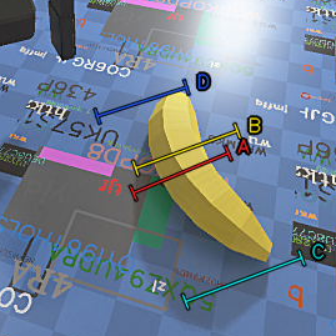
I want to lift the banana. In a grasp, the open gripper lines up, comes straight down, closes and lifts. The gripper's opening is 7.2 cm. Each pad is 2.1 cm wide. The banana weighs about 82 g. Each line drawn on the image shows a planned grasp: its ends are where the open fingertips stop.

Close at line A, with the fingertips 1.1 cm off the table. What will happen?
It's held firmly, and lifts cleanly.
